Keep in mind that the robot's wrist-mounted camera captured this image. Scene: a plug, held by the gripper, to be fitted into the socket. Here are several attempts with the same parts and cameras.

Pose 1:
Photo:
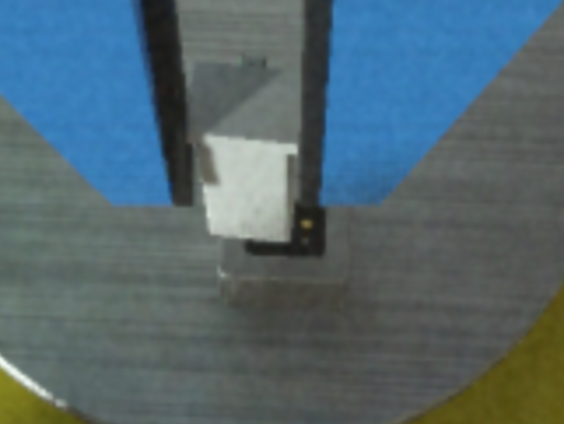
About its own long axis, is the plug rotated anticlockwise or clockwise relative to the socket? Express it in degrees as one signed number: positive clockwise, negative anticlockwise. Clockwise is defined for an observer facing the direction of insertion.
4
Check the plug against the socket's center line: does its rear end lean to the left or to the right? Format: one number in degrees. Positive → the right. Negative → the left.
0
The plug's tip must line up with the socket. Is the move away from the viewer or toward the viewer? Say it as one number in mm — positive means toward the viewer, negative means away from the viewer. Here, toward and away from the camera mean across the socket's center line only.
-1
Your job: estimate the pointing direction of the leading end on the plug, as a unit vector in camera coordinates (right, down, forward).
[0.01, 0.25, 0.97]
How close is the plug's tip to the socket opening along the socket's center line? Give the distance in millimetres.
8 mm

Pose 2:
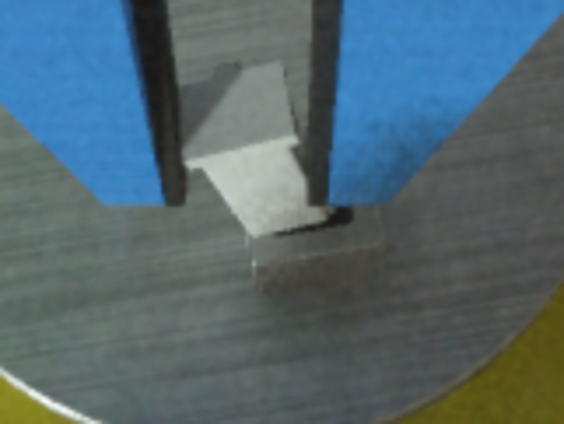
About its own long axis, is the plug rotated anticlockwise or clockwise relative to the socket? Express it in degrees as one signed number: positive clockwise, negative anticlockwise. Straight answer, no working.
-1
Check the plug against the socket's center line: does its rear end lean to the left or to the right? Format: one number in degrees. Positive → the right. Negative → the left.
-7
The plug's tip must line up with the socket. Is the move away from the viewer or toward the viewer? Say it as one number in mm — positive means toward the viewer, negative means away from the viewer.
0
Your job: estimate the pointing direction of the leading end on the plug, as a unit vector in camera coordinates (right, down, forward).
[0.20, 0.17, 0.96]
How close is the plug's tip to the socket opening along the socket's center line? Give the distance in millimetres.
1 mm

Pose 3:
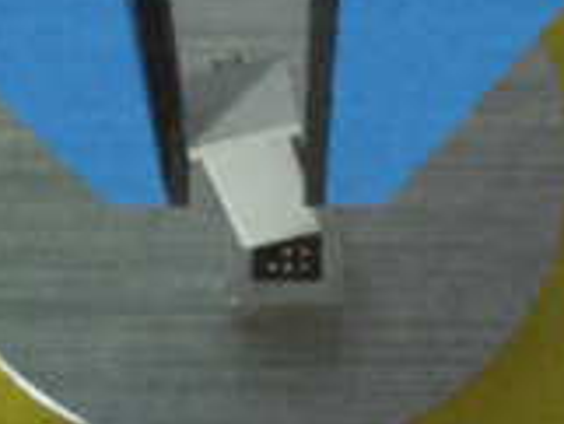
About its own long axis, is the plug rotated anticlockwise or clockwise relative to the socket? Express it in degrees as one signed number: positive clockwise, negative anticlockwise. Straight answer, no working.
-11
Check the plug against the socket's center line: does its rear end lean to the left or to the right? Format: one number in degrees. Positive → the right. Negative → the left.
-9
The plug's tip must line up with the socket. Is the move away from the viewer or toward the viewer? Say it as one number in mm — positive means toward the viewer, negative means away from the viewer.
-5
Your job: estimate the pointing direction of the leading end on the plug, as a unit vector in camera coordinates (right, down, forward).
[0.16, 0.27, 0.95]
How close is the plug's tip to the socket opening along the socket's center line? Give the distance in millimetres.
23 mm

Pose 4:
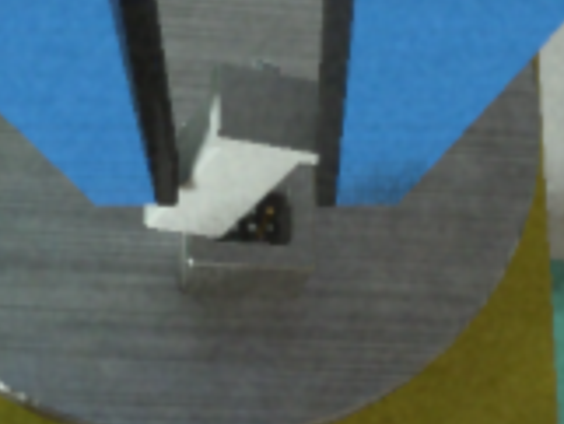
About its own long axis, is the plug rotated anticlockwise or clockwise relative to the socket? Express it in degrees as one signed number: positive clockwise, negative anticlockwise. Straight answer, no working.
0
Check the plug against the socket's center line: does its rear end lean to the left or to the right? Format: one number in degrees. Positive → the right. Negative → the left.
13
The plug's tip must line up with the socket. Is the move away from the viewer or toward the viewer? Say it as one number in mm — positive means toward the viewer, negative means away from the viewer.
-4
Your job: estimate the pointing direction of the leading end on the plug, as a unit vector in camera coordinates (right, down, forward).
[-0.39, 0.21, 0.90]
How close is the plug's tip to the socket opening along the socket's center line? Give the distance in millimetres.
7 mm

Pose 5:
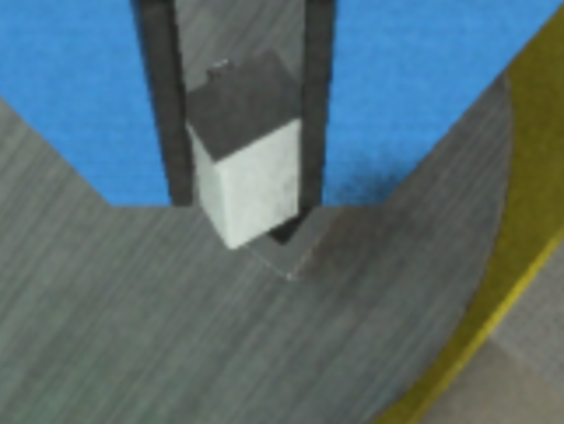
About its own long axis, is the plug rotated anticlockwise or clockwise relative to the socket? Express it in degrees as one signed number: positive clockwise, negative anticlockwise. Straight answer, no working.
20
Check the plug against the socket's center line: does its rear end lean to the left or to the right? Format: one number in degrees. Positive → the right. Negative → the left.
13
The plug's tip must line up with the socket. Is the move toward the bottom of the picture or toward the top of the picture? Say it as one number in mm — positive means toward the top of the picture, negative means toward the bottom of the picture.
2
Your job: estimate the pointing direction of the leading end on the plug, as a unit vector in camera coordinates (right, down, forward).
[0.00, 0.22, 0.97]
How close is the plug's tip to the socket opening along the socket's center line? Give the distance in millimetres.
Can't tell exactly when looking along the axis: probably 0 to 15 mm. A look from the side would settle it.

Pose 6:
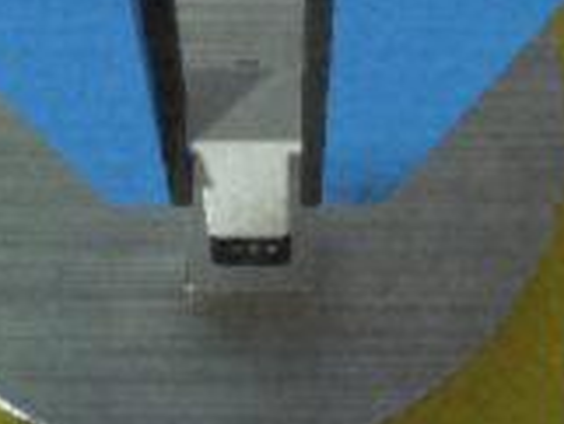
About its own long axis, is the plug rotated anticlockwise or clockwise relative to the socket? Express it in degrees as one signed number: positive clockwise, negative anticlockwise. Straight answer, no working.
0
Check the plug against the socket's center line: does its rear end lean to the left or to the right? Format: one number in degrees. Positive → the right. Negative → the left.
0
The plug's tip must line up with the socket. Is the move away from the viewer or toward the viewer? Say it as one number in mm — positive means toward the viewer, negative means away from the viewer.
0
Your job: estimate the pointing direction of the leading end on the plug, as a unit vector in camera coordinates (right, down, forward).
[0.00, 0.22, 0.97]
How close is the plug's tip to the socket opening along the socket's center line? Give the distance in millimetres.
8 mm
